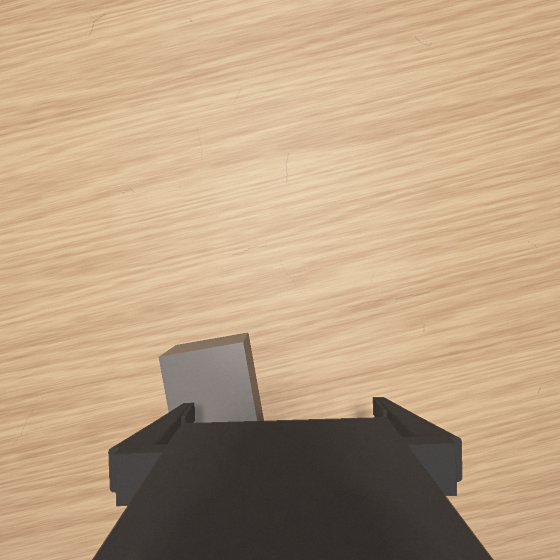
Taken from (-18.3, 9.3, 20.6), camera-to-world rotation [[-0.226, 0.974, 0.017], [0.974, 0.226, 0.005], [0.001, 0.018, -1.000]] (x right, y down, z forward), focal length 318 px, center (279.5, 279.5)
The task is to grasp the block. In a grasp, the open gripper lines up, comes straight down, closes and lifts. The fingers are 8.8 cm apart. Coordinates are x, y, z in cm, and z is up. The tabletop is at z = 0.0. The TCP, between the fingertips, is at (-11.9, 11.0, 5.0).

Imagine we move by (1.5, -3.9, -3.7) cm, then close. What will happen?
It's held firmly, and lifts cleanly.

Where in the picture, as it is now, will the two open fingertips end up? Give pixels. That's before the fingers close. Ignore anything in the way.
(144, 393) and (287, 389)

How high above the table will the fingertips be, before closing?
1.2 cm

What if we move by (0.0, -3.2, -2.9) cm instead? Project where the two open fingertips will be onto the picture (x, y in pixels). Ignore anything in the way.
(154, 377) and (304, 373)

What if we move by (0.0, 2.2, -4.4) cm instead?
(247, 388) and (385, 384)

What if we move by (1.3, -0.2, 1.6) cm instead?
(174, 452) and (371, 446)
